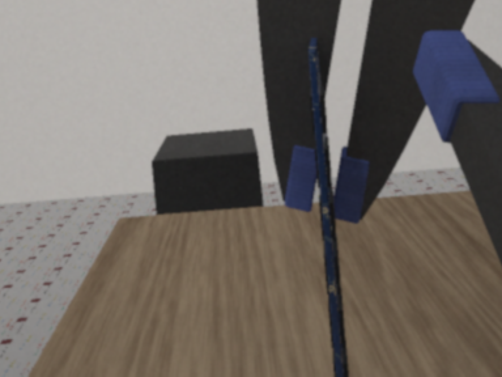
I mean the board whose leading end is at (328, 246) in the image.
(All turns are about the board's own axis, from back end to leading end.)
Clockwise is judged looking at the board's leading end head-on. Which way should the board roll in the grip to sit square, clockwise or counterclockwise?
clockwise
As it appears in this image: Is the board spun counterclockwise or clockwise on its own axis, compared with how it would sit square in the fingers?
counterclockwise
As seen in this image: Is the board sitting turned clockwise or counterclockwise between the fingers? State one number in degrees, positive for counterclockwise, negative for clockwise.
14
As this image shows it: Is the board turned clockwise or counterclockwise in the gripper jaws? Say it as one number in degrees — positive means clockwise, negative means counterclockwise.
-14
